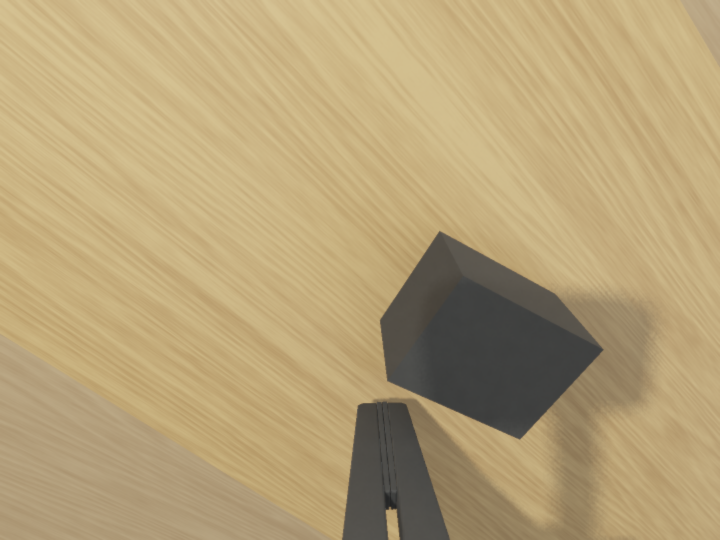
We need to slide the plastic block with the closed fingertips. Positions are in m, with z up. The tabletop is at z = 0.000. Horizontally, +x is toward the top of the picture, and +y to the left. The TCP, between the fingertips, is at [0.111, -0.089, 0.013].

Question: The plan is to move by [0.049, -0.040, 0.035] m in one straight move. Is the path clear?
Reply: No

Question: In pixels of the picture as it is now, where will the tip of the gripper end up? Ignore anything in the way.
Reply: [569, 346]

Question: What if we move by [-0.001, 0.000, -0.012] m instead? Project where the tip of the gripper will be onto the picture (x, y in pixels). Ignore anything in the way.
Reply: [379, 388]

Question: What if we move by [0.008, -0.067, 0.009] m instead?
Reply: [592, 406]
